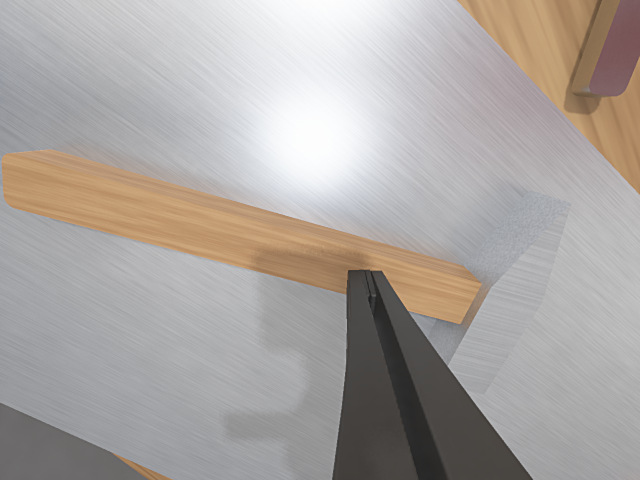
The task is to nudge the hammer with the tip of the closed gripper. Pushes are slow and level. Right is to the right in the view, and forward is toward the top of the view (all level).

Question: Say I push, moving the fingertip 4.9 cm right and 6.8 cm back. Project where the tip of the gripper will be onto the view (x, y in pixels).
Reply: (457, 404)

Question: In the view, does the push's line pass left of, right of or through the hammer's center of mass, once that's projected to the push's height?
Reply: Left of it

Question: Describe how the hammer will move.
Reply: It slides, and turns counterclockwise by about 20° (seen from above).
